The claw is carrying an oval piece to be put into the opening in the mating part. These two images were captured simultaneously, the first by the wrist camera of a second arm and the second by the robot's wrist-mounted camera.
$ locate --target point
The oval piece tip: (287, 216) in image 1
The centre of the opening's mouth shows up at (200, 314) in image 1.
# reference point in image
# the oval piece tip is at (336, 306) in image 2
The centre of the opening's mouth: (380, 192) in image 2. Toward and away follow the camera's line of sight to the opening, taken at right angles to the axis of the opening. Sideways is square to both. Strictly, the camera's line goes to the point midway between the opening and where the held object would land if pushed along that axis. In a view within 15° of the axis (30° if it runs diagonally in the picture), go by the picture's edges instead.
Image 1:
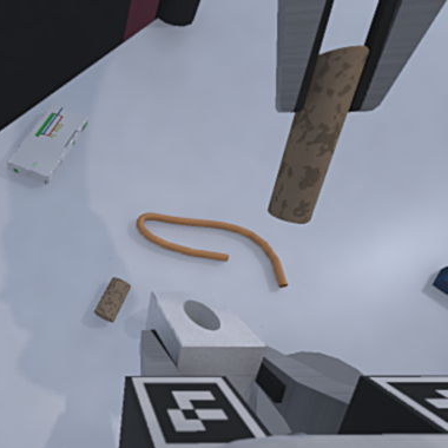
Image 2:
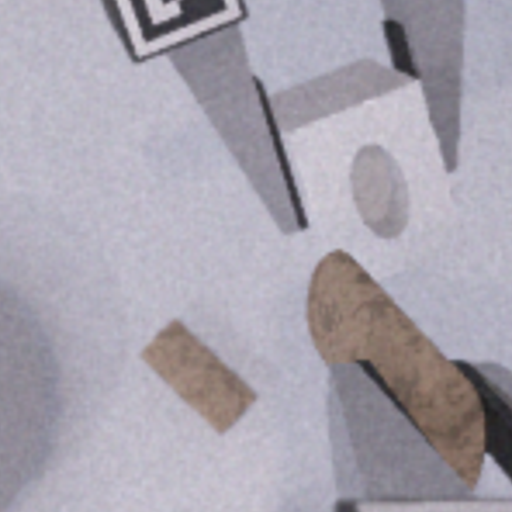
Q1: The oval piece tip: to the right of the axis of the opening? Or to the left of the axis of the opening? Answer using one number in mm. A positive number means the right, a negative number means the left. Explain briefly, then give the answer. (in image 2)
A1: Tip at (336, 306), opening at (380, 192)
Gap along the axis ≈ 27.8 mm
Pushed straight in, it lands at (281, 235)
Its miss has a component of 95.0 px to the left
Scale that way ≈ 6.37 px/mm
Offset = 95.0 / 6.37 = 14.9 mm
Answer: -14.9
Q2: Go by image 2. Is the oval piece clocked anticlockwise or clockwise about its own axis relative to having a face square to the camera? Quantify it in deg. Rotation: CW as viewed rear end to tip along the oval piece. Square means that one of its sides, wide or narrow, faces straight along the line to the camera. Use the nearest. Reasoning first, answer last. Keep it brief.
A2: Across its tip, its midline runs from (308, 309) to (364, 303)
Square to the camera, that would run from (313, 322) to (359, 290)
So it's rolled about 32° clockwise
Answer: 32° clockwise
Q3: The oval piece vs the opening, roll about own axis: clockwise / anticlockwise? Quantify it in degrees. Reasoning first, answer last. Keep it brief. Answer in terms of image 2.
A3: Across its tip, its midline runs from (308, 309) to (364, 303)
Matched to the opening, that would run from (309, 316) to (363, 296)
So it's rolled about 16° clockwise
Answer: 16° clockwise
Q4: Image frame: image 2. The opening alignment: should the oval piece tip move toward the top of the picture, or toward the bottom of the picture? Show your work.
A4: Tip at (336, 306), opening at (380, 192)
Gap along the axis ≈ 27.8 mm
Pushed straight in, it lands at (281, 235)
Its miss has a component of 42.5 px toward the bottom of the picture
Scale that way ≈ 6.11 px/mm
Offset = 42.5 / 6.11 = 7.0 mm
Answer: Up
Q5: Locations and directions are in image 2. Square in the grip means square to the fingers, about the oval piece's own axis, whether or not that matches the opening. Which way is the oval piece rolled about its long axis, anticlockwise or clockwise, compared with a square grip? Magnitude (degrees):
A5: 7° anticlockwise
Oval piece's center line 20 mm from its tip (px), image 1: (315, 126)
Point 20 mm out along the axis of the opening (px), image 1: (216, 246)
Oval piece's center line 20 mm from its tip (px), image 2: (394, 381)
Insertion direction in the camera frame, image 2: [-0.01, -0.31, 0.95]
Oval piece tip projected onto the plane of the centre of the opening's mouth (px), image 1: (256, 313)
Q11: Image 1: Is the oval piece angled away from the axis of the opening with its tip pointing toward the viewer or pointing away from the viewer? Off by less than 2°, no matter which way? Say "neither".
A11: neither
